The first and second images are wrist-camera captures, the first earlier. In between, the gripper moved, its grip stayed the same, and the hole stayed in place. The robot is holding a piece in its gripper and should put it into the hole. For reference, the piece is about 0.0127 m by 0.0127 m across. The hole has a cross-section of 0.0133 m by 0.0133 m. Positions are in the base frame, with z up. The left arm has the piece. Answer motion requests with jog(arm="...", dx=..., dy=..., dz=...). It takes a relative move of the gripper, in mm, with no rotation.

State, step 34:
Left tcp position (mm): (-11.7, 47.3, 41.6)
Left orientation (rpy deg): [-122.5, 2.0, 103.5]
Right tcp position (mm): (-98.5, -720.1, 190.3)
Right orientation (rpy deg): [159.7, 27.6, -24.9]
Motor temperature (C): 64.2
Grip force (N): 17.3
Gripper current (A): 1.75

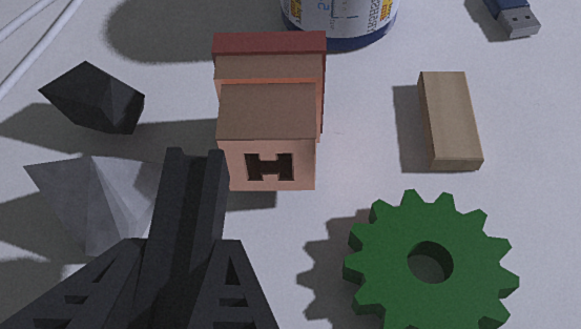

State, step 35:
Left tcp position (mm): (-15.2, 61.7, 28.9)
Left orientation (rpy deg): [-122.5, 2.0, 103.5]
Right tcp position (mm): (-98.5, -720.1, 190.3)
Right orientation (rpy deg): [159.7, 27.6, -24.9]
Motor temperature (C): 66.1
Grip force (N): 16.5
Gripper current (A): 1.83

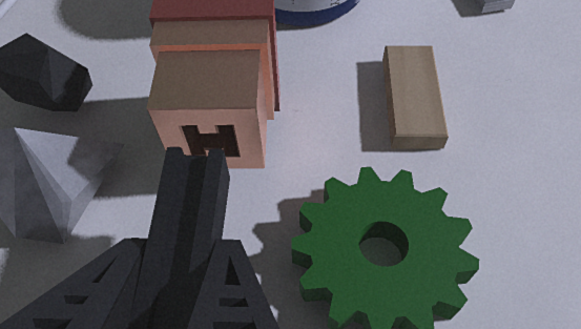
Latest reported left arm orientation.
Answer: [-122.5, 2.0, 103.5]
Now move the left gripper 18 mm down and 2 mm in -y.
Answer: jog(arm="left", dx=0.0, dy=-2.0, dz=-18.0)
